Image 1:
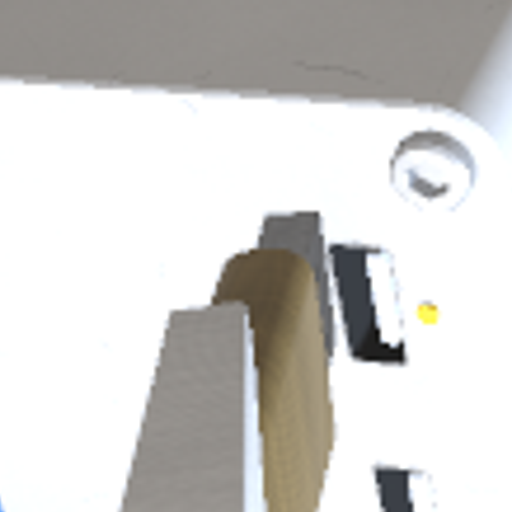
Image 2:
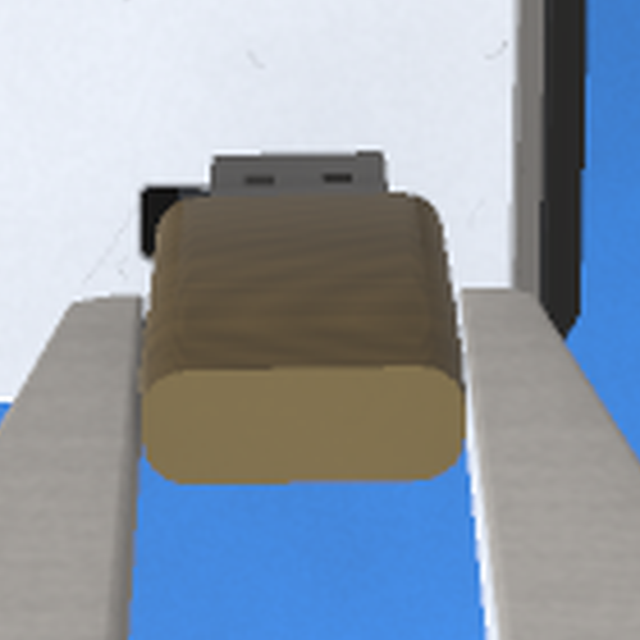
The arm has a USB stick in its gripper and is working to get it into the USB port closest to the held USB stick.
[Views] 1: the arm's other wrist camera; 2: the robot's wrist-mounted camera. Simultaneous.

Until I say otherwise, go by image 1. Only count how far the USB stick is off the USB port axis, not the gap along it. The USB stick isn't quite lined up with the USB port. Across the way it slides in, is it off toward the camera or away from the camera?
toward
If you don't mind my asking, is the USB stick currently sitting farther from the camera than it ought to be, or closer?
closer
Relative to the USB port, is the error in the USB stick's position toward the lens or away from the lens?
Toward the lens
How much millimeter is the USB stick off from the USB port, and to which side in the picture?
6.0 mm to the left
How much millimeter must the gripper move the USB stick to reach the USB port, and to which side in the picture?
6.0 mm to the right
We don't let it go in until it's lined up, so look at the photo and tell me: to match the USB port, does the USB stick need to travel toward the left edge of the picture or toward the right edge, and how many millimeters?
Toward the right edge, 6.0 mm
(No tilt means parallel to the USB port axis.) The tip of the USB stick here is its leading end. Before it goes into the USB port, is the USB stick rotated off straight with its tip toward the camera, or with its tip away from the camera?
It's rotated with its tip away from the camera.
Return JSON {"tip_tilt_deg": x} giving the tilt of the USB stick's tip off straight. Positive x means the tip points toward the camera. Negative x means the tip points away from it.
{"tip_tilt_deg": -17}
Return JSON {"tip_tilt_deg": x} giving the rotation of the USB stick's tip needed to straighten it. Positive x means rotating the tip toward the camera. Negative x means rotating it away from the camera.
{"tip_tilt_deg": 17}
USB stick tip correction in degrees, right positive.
7
